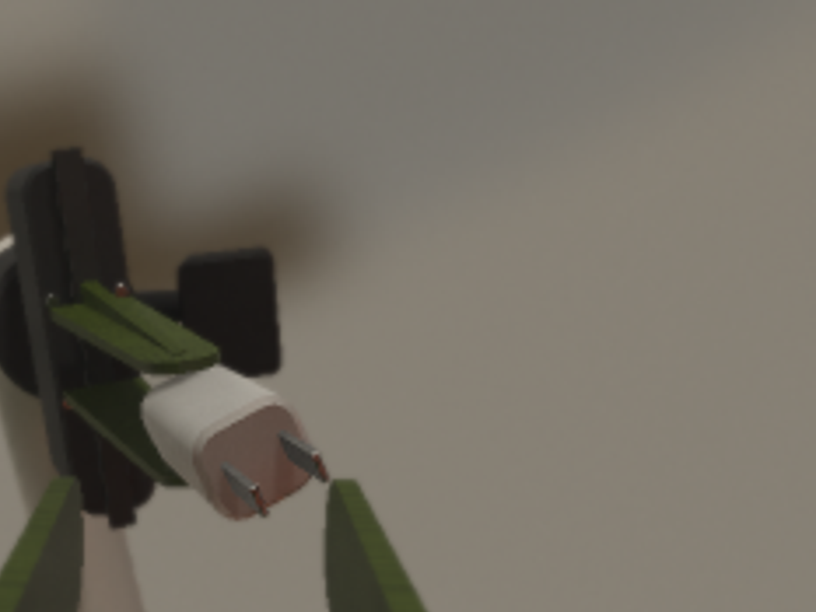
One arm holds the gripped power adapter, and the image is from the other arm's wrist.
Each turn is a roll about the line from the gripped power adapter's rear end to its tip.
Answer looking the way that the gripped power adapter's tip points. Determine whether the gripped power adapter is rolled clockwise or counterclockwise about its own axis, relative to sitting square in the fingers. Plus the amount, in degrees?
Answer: Clockwise, 18.7°
